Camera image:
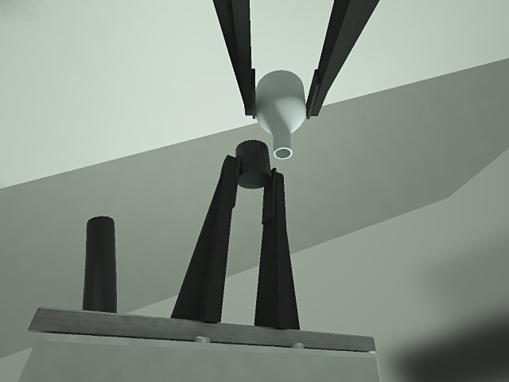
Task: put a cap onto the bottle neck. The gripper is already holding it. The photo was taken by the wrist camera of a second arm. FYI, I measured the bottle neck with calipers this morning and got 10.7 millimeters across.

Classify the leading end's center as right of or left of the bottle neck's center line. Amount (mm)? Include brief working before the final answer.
Leading end at (251, 150), bottle neck at (282, 153)
Gap along the axis ≈ 1.1 mm
Pushed straight on, it lands at (251, 148)
Its miss has a component of 31.0 px left
Scale that way ≈ 1.79 px/mm
Offset = 31.0 / 1.79 = 17.3 mm
So: left, 17.3 mm

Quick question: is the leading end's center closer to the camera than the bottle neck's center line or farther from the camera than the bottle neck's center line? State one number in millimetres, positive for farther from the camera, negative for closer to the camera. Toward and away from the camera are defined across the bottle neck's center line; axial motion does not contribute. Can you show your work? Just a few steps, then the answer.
Leading end at (251, 150), bottle neck at (282, 153)
Gap along the axis ≈ 1.1 mm
Pushed straight on, it lands at (251, 148)
Its miss has a component of 5.4 px closer to the camera
Scale that way ≈ 1.14 px/mm
Offset = 5.4 / 1.14 = 4.7 mm
So: -4.7

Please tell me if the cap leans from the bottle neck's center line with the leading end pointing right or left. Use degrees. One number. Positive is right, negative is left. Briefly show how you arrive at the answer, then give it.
Leading end at (251, 150)
10 mm back along its center line: (253, 165)
If it were straight, that would be at (251, 165)
The difference has a component of 1.7 px right
At about 1.89 px/mm, that's 1.7 / 1.89 = 0.9 mm
Its tail end leans asin(0.9 / 10) = 5° that way, so its leading end points left
So: -5

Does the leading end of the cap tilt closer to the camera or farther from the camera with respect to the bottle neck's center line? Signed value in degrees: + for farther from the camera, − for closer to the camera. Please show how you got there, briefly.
Leading end at (251, 150)
10 mm back along its center line: (253, 165)
If it were straight, that would be at (251, 165)
The difference has a component of 0.4 px farther from the camera
At about 1.11 px/mm, that's 0.4 / 1.11 = 0.4 mm
Its tail end leans asin(0.4 / 10) = 2° that way, so its leading end points closer to the camera
So: -2
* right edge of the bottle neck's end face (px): (292, 153)
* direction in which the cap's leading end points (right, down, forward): [-0.09, -0.88, 0.47]
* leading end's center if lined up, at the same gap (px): (283, 155)
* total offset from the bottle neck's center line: 17.9 mm
